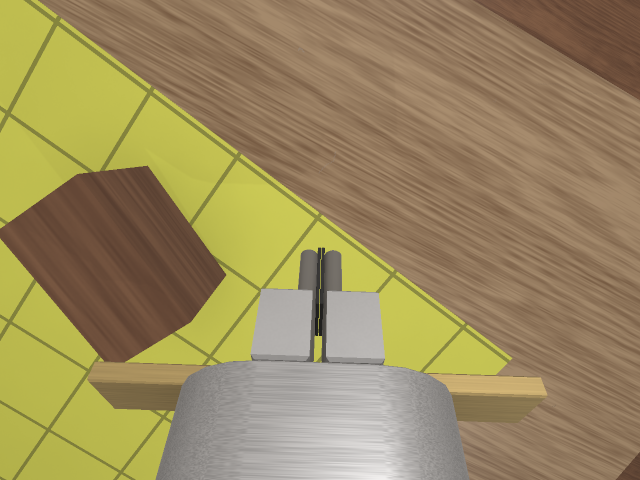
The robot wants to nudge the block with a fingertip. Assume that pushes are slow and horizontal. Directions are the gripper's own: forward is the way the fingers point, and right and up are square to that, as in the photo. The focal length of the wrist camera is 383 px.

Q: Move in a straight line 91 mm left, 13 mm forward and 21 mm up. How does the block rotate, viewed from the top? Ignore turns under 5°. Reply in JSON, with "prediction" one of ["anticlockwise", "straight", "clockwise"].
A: {"prediction": "anticlockwise"}

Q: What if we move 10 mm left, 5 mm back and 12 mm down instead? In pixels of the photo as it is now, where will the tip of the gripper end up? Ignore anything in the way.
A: (295, 292)

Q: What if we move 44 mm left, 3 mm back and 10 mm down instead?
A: (211, 283)

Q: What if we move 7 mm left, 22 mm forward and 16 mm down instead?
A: (306, 251)

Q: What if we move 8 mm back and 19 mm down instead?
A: (319, 311)
